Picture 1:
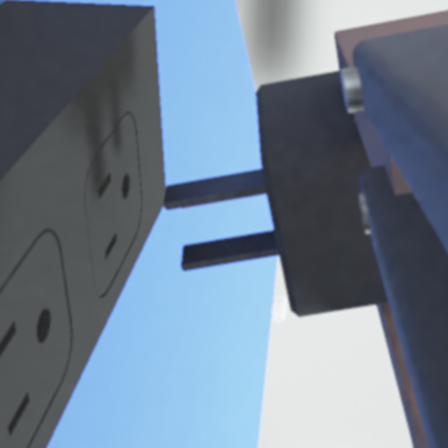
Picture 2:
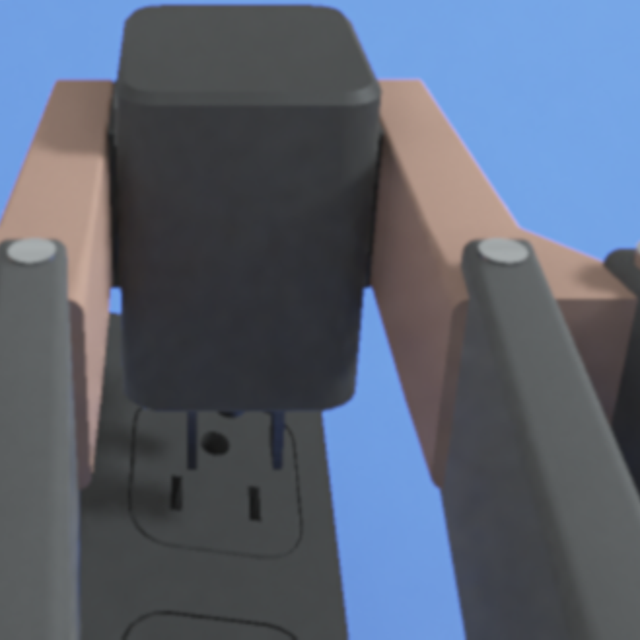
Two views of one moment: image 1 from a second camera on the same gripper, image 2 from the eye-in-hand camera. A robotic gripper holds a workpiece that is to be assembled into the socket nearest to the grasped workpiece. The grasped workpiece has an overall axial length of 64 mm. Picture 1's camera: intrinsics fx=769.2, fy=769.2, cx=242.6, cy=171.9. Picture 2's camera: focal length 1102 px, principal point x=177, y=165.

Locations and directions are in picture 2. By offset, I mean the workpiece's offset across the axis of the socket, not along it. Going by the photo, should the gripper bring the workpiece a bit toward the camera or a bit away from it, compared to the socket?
A bit away from the camera, 2 mm.
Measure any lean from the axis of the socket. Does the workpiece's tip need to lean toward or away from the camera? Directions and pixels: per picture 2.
It needs to lean away from the camera.
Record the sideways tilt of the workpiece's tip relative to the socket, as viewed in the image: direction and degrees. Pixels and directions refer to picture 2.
Right, 13°
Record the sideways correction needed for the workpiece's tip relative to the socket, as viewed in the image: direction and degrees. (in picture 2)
Left, 13°
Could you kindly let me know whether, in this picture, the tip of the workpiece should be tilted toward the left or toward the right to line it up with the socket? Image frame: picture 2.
The tip should be tilted toward the left.
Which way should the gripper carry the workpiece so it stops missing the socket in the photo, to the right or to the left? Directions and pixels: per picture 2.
It should carry it to the left.
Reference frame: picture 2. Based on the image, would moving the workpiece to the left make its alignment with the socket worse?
No
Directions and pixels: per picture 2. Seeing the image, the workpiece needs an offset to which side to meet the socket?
The left
